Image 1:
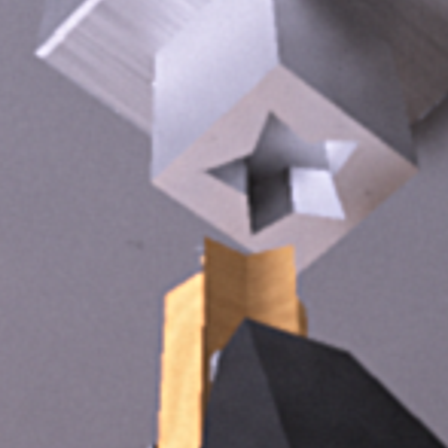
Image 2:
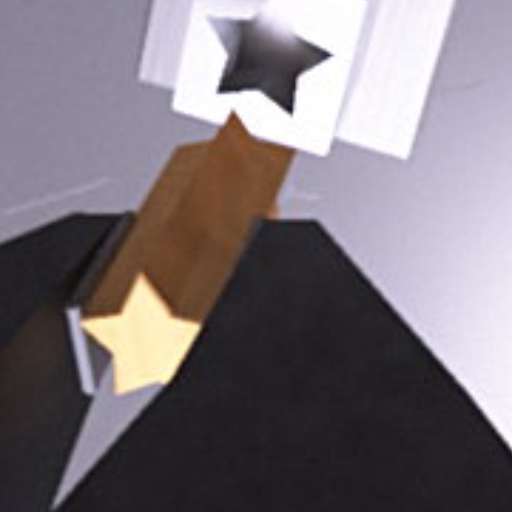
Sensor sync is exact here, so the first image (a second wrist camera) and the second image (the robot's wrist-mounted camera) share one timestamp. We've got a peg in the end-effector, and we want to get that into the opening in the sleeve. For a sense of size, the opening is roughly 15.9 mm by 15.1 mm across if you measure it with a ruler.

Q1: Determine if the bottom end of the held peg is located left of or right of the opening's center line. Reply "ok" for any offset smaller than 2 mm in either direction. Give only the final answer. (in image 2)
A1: ok
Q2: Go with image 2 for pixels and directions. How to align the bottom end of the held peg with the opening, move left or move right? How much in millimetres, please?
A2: 1.1 mm left
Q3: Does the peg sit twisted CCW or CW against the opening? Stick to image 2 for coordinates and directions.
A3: It sits twisted 16° CCW.
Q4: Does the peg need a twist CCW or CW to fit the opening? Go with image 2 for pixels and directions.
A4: It needs a 16° twist CW.
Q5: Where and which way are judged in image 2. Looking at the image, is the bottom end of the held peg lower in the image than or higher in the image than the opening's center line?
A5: lower
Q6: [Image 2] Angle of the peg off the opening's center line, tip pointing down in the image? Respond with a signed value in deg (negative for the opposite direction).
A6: -1
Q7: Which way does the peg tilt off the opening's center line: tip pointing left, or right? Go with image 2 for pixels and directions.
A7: left
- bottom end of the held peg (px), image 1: (240, 283)
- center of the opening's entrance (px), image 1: (286, 177)
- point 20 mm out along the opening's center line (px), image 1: (299, 311)
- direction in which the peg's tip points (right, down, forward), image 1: [0.00, -0.49, 0.87]
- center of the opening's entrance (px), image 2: (265, 55)
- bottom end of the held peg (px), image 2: (238, 164)
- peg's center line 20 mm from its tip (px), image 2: (189, 264)
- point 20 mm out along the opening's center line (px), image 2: (217, 127)
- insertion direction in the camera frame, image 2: [0.07, -0.45, 0.89]
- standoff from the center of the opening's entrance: 17.4 mm
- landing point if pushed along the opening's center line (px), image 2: (278, 98)
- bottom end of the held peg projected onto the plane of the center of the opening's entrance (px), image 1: (234, 167)
